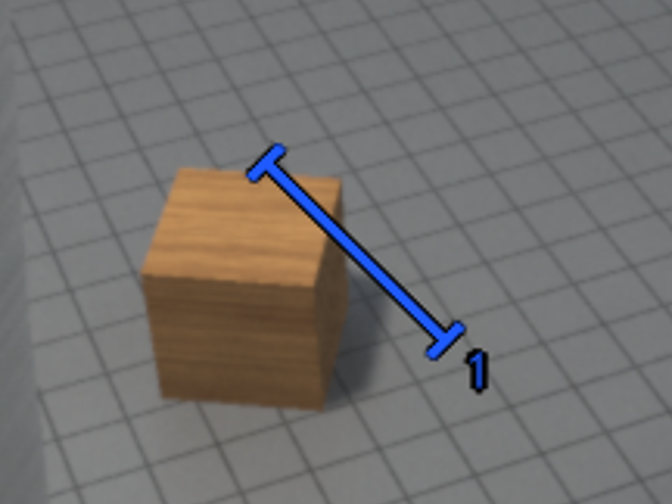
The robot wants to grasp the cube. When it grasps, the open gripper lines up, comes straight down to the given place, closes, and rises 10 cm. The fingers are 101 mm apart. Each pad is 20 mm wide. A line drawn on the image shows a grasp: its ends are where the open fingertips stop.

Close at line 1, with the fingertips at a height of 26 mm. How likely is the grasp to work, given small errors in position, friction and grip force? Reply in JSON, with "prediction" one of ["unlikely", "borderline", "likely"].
{"prediction": "unlikely"}
